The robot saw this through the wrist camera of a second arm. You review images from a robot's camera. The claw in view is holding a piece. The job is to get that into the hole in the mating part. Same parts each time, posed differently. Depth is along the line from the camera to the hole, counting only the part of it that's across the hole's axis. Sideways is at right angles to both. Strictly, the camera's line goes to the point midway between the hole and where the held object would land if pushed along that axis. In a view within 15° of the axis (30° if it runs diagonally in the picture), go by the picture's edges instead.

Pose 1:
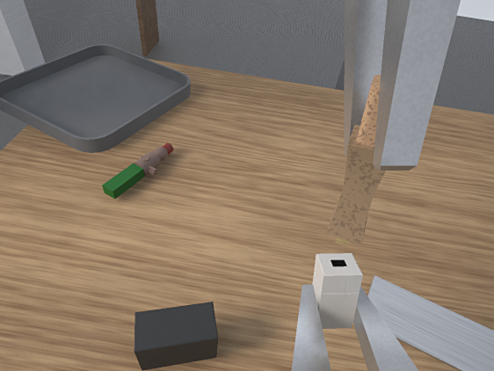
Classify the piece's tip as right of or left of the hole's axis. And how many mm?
Right, 0.1 mm

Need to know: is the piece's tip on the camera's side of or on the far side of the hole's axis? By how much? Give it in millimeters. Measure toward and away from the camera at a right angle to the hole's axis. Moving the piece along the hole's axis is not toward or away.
Camera's side, 0.2 mm

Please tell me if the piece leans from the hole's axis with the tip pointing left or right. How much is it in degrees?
Left, 5°

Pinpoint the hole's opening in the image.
(338, 263)

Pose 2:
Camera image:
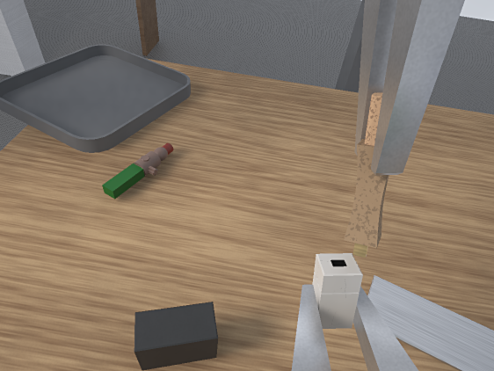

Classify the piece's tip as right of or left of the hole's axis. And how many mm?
Right, 6.0 mm

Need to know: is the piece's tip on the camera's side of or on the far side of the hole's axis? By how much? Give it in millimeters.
Far side, 6.9 mm

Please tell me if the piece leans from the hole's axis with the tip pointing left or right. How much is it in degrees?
Right, 1°

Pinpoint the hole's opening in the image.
(338, 263)

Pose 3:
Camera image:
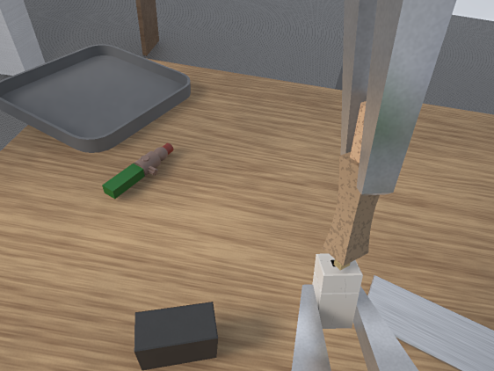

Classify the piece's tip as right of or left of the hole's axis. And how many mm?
Right, 1.0 mm

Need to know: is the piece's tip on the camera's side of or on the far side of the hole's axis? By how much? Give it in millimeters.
Camera's side, 2.8 mm

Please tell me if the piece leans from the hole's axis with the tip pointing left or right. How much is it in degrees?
Left, 3°

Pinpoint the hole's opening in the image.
(338, 263)
